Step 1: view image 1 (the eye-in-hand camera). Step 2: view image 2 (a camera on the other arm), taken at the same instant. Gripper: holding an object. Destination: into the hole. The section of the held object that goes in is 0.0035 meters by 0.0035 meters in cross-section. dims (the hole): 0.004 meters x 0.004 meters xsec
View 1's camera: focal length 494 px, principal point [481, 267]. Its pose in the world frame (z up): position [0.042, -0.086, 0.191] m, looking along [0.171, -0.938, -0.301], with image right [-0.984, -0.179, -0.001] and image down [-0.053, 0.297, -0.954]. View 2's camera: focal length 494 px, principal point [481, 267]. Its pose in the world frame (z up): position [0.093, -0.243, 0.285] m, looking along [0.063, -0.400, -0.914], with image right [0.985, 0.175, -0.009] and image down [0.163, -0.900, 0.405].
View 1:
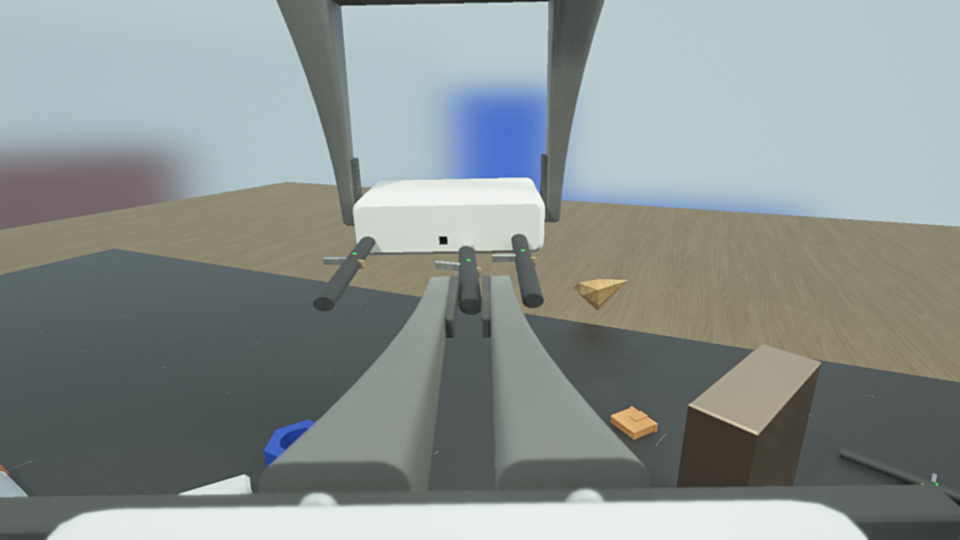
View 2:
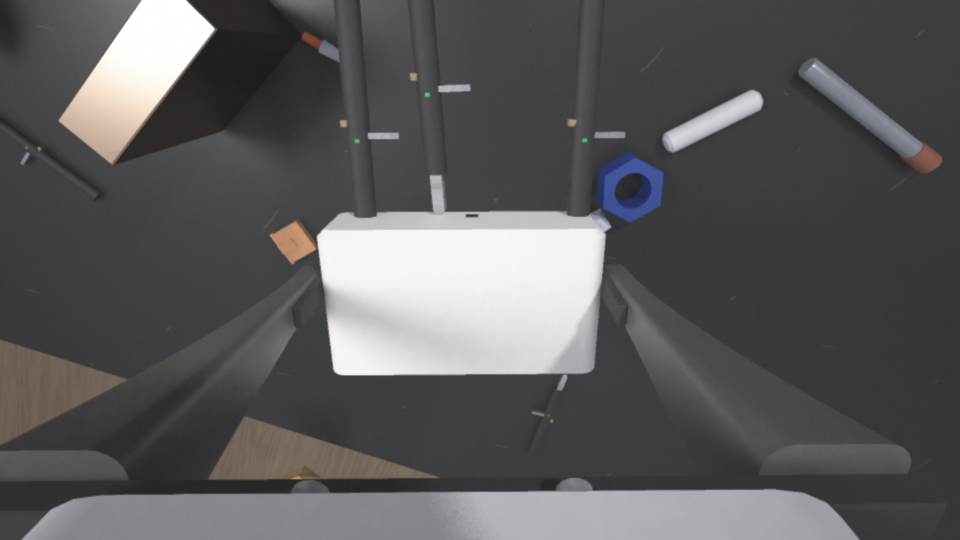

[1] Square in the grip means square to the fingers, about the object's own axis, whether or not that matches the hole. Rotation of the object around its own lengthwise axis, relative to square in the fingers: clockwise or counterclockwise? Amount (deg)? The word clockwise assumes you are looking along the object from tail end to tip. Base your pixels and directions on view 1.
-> Hard to tell from this view: somewhere between 29° clockwise and 3° counterclockwise. A closer look or another angle would help.

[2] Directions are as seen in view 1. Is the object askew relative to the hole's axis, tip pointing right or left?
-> left

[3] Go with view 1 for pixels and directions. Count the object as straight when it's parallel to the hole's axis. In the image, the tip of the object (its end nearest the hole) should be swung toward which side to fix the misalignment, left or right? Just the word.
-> right

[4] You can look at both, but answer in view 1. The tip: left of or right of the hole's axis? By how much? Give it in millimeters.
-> right, 10 mm

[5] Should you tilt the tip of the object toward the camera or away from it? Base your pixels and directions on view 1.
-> toward

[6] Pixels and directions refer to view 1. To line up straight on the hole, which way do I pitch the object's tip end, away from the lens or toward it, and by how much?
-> Toward the lens, 5°

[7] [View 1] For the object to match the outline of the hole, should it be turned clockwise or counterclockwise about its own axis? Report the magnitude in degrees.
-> Hard to tell from this view: somewhere between 14° clockwise and 17° counterclockwise. A closer look or another angle would help.
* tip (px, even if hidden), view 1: [466, 244]
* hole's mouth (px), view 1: [443, 240]
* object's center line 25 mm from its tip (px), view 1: [467, 259]
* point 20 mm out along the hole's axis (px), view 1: [439, 255]
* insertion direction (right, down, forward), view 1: [0.00, -0.36, 0.93]
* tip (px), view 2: [440, 213]
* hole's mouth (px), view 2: [472, 215]
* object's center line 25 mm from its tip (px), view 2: [432, 133]
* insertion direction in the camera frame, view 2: [0.00, 0.94, 0.35]
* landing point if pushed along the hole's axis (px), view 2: [440, 214]
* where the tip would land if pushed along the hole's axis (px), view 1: [466, 244]

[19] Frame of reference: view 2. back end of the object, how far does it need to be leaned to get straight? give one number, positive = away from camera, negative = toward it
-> +5°

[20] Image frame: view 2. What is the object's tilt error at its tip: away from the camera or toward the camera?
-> The tip is off by 5° away from the camera.
